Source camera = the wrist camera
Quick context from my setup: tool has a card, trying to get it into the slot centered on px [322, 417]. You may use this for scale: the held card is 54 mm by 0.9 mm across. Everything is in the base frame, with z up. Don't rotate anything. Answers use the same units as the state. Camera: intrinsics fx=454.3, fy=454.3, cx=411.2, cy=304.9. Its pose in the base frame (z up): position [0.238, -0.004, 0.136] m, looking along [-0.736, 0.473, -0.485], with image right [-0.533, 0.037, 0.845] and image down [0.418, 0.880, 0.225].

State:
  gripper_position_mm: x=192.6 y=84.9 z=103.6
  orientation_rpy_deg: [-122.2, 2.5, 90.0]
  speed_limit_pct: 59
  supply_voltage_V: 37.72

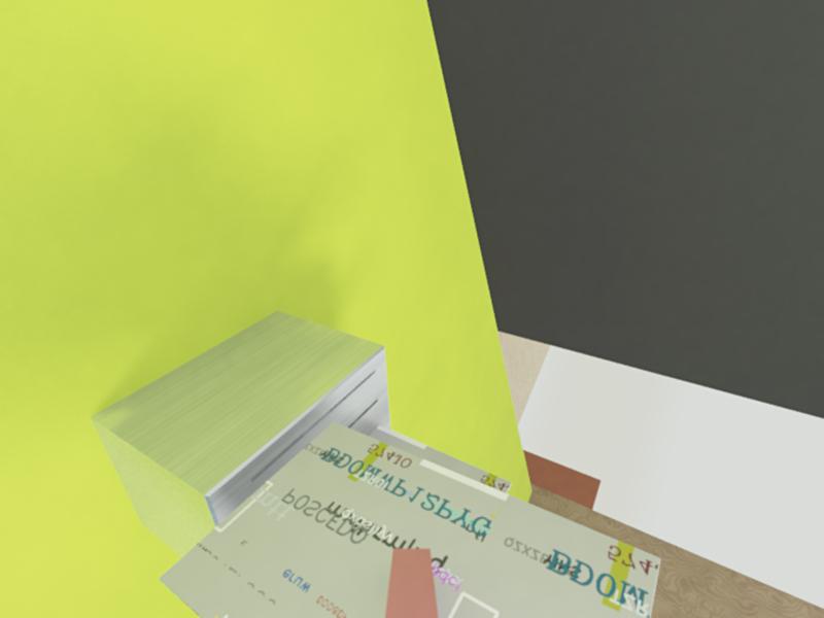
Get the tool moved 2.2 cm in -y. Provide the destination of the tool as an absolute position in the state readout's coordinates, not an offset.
x=192.6 y=62.9 z=103.6

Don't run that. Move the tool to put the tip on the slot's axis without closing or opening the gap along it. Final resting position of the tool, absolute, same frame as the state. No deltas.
x=164.4 y=86.5 z=103.6
